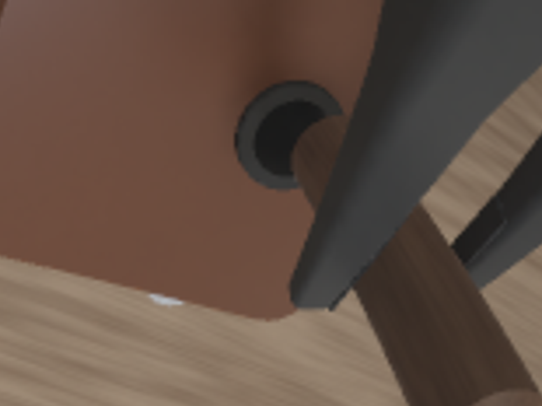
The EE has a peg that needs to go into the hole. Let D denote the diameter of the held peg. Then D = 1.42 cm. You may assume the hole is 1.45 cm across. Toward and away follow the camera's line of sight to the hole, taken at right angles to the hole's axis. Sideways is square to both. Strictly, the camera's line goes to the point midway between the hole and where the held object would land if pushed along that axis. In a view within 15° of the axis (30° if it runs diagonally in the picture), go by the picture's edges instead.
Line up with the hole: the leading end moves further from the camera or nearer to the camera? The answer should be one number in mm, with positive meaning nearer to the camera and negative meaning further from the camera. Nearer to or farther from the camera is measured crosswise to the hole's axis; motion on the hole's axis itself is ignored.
-1.0
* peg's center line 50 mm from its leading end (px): [457, 368]
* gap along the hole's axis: 10.3 mm
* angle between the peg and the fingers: 66.2°
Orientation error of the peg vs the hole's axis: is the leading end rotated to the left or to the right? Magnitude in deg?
right, 3.6°
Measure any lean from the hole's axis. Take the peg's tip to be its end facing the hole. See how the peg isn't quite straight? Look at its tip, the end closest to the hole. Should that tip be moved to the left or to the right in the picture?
Left
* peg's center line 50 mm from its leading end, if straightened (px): [478, 353]
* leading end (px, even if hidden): [329, 149]
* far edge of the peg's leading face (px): [345, 170]
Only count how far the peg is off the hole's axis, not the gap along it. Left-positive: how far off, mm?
-3.7 mm
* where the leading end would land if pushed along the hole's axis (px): [307, 122]
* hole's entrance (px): [293, 139]
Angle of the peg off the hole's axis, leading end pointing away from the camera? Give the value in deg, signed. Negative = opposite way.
0.0
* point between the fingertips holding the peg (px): [374, 298]
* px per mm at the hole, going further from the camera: 5.0
